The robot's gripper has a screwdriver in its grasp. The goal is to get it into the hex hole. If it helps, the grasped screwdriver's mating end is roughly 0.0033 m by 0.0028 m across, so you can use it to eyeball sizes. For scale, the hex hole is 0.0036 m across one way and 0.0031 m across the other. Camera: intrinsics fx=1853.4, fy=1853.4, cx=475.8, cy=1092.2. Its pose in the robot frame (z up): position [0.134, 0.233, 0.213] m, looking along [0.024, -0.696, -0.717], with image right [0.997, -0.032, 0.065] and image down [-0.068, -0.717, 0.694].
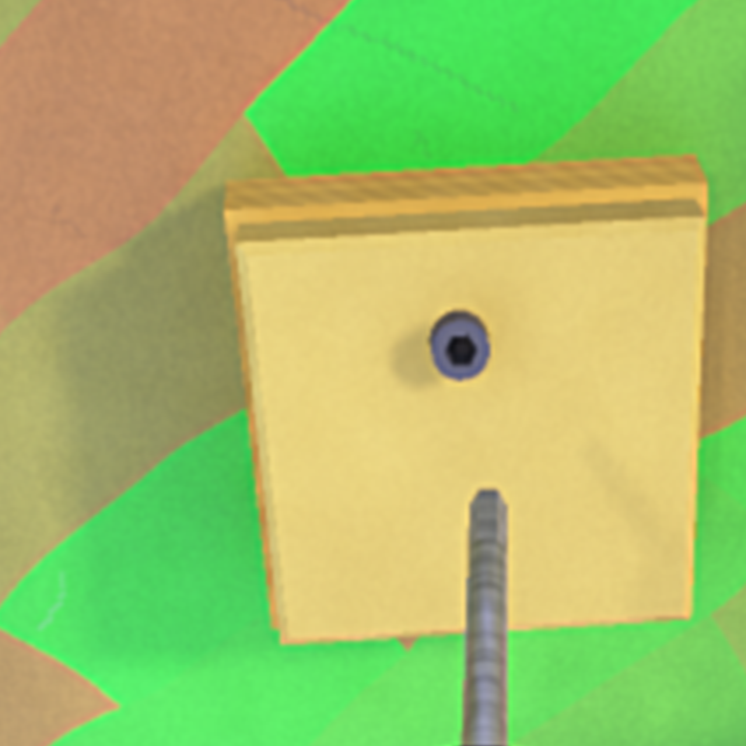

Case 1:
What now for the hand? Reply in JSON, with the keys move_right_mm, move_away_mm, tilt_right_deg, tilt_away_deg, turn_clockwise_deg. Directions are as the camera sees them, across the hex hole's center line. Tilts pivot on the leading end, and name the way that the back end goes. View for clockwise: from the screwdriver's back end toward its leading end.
{"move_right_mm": -0.1, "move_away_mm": 0.4, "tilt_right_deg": 5, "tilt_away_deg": -2, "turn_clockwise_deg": -2}
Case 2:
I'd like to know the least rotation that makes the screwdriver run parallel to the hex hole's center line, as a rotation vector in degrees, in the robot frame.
[-3, 4, 0]
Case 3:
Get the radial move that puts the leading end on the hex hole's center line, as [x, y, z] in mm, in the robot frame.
[0.0, -0.4, 0.0]
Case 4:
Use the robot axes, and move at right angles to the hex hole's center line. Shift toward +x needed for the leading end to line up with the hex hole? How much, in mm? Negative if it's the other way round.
0
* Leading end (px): (488, 504)
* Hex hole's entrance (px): (460, 351)
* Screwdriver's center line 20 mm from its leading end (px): (486, 614)
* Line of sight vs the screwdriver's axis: 24°
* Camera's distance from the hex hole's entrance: 20.7 cm
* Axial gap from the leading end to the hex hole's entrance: 42 mm
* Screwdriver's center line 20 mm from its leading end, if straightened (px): (505, 603)
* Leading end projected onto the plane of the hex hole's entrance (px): (460, 346)
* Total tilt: 5°
